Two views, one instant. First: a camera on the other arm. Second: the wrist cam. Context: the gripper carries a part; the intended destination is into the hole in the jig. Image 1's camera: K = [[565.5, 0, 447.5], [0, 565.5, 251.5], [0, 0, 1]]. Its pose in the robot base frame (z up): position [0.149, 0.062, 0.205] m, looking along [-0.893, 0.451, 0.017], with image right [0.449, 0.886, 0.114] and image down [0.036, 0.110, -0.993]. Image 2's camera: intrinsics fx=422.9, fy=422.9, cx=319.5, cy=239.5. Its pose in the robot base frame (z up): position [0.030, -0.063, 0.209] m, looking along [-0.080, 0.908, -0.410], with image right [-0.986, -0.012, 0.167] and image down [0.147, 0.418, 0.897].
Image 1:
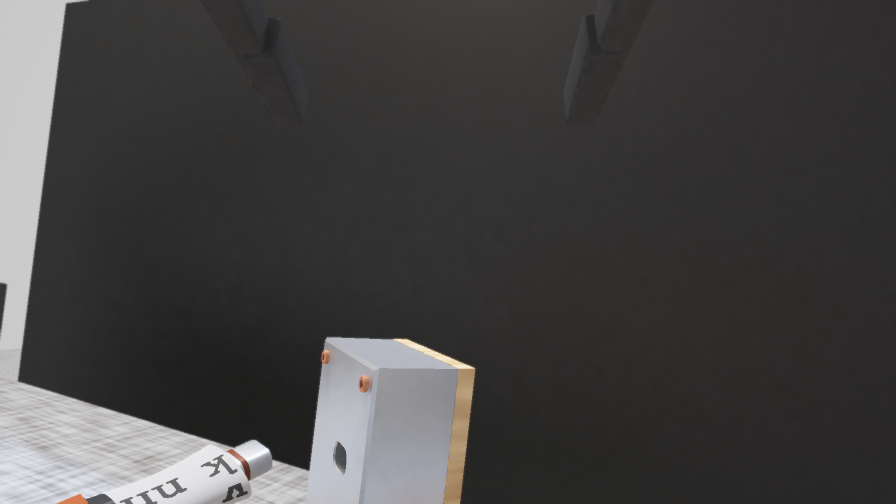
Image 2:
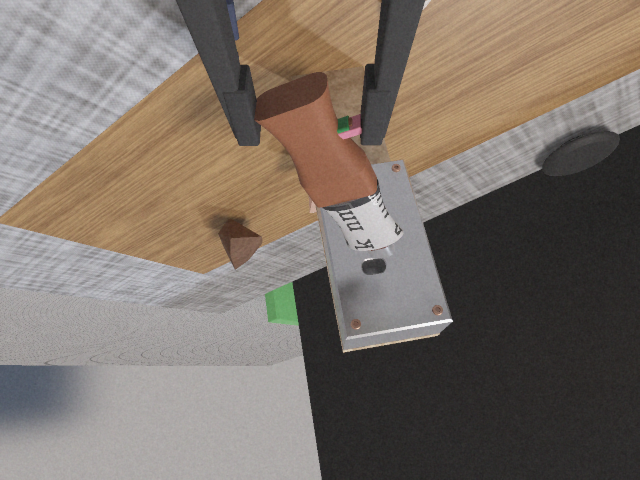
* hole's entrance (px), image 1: [339, 458]
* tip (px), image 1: [261, 454]
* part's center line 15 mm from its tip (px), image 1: [208, 479]
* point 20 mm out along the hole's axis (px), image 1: [268, 462]
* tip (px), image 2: [382, 251]
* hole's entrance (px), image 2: [374, 266]
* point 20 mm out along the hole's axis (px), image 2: [378, 248]
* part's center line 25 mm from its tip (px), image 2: [361, 215]
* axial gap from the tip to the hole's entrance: 21.8 mm
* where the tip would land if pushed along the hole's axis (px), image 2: [376, 270]
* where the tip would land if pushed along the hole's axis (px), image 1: [339, 449]

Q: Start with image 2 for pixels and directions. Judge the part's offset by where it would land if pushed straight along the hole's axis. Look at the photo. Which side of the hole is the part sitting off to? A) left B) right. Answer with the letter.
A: B

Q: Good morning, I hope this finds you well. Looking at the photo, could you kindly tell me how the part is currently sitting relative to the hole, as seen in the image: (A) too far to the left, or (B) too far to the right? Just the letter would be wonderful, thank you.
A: B

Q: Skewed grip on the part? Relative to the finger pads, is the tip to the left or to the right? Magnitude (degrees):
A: 24 deg right

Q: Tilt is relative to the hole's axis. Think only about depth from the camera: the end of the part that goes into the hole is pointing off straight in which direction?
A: Toward the camera

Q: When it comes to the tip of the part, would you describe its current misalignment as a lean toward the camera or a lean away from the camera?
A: Toward

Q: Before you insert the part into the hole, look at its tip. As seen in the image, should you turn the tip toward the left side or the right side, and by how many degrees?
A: The left side, 26 degrees

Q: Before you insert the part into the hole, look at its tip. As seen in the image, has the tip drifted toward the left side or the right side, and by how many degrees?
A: The right side, 26 degrees

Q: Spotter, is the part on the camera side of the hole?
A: Yes

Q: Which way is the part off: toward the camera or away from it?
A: Toward the camera, 1.5 mm.

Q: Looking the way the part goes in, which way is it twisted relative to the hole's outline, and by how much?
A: Clockwise, 10°

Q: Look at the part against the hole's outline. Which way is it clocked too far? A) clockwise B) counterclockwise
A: A

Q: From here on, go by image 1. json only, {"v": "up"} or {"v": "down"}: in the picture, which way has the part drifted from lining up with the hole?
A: {"v": "up"}

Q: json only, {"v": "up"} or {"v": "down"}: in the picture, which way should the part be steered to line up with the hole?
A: {"v": "down"}
